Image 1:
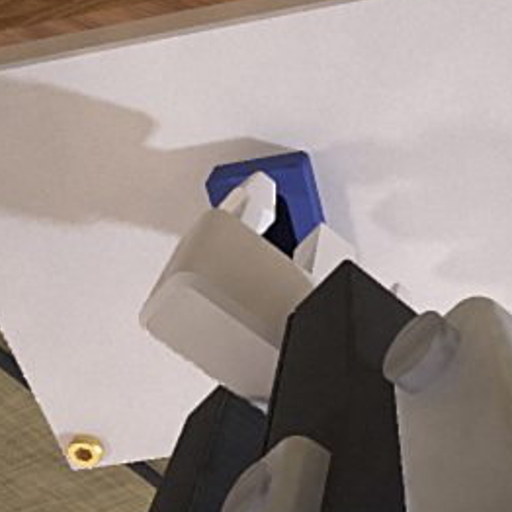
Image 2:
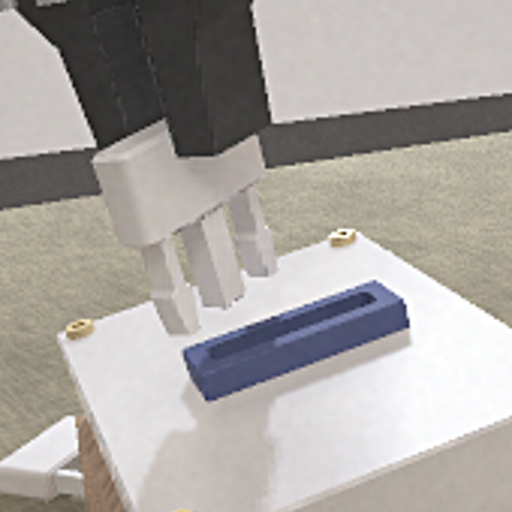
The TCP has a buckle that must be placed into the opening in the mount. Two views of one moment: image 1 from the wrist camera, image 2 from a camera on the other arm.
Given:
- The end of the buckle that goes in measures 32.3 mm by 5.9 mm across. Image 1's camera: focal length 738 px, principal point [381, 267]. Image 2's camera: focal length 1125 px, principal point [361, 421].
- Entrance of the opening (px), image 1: [287, 294]
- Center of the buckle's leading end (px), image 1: [325, 247]
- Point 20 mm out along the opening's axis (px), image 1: [270, 369]
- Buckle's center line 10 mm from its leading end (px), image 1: [320, 281]
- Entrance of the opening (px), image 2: [292, 324]
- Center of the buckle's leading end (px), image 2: [225, 301]
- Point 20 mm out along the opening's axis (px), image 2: [265, 225]
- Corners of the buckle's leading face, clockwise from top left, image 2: [166, 335], [256, 270], [279, 270], [190, 336]
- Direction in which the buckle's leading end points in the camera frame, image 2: [0.22, 0.86, 0.47]
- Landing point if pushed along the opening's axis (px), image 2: [233, 327]
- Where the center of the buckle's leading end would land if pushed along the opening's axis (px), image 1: [328, 231]

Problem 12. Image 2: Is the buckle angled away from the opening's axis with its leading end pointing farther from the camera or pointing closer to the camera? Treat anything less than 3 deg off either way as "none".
none

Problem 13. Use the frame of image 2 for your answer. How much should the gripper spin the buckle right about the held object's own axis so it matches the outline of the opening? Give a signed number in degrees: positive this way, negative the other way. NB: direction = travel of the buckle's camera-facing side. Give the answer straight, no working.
-37.1

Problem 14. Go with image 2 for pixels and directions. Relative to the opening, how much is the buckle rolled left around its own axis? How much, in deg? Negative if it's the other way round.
-37.1

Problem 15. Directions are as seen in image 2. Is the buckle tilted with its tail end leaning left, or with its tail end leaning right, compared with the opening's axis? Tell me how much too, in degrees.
0.0 deg

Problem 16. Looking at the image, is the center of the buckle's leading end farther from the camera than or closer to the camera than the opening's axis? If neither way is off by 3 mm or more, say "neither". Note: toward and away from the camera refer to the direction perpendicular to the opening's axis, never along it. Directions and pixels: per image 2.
Farther

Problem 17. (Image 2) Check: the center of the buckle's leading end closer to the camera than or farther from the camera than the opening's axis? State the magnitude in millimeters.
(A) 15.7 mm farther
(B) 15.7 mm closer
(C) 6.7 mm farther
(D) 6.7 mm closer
C
